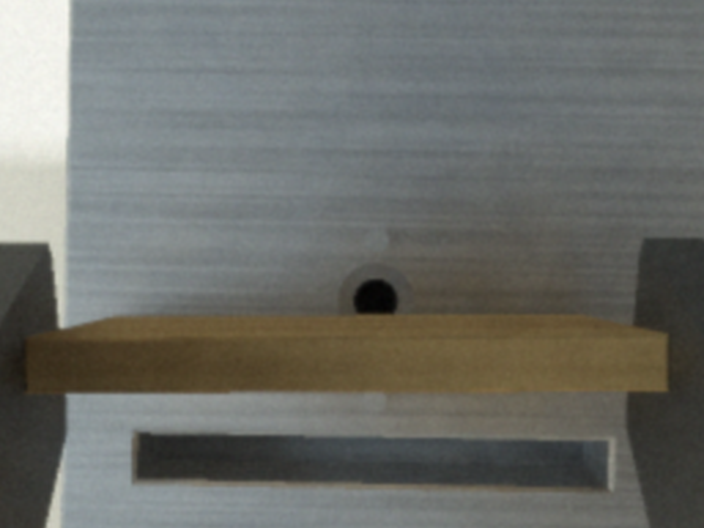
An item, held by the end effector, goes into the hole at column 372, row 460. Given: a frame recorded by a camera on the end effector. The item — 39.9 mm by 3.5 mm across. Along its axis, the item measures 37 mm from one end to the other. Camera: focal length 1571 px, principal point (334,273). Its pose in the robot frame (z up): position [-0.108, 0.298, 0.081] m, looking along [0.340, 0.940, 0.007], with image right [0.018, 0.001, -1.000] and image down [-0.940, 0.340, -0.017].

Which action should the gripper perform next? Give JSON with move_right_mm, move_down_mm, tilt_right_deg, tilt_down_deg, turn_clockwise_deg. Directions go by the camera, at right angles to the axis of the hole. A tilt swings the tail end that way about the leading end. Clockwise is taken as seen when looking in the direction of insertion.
{"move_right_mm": 2.3, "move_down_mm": 10.7, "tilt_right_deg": 0, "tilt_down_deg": 0, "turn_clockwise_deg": 1}
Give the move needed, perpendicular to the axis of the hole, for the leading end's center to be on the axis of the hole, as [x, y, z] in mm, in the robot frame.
[-10.0, 3.7, -2.5]
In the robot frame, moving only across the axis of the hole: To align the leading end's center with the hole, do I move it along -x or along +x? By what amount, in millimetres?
10 mm -x
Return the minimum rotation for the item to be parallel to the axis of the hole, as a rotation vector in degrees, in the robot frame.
[0, 0, 0]
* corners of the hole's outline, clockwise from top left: (137,433), (609,441), (609,488), (136,480)
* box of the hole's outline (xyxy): [136, 433, 609, 488]
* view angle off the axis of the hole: 7 degrees
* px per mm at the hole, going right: 11.7
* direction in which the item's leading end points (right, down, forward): [0.01, -0.01, 1.00]
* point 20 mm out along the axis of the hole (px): (377,496)
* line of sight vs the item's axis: 3 degrees
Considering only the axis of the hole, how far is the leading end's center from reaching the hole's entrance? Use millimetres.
Hard to tell when looking along the axis: about 0 to 5 mm. A side view would settle it.
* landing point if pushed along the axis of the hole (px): (346,335)
